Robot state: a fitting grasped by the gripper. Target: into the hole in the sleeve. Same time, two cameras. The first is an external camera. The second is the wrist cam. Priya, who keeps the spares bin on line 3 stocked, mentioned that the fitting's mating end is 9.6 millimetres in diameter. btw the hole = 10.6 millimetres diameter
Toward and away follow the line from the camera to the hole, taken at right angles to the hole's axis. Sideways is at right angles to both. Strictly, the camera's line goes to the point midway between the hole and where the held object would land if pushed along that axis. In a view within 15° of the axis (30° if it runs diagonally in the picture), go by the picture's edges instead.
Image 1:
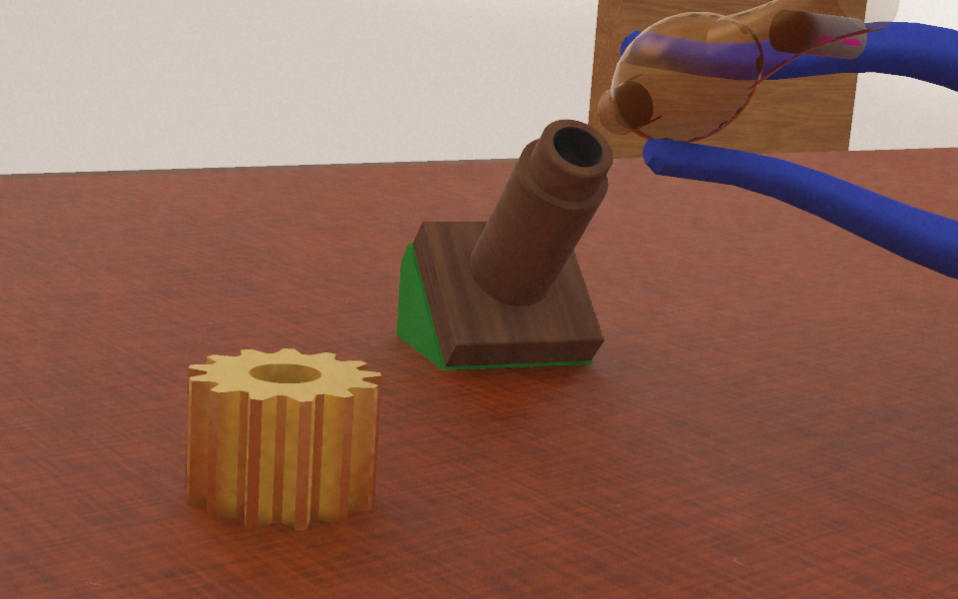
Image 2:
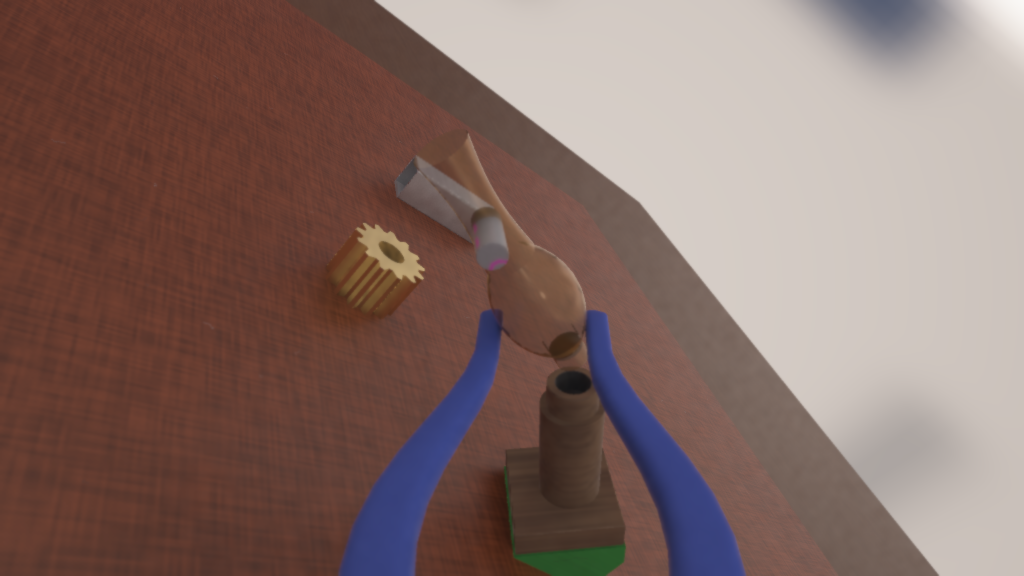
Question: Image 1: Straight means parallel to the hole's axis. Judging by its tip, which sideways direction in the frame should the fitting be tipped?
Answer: Right
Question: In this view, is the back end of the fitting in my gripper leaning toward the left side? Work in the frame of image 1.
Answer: No
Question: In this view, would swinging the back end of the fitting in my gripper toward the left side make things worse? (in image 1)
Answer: No
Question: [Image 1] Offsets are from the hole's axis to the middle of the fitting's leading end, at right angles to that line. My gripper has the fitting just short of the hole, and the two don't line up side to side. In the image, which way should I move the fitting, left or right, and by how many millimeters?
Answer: Left, 3.6 mm
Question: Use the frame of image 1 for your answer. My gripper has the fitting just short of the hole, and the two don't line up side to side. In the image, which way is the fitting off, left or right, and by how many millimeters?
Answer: Right, 3.6 mm
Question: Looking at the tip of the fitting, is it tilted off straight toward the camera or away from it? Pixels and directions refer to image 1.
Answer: Away
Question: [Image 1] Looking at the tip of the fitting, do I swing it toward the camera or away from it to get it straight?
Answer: Toward
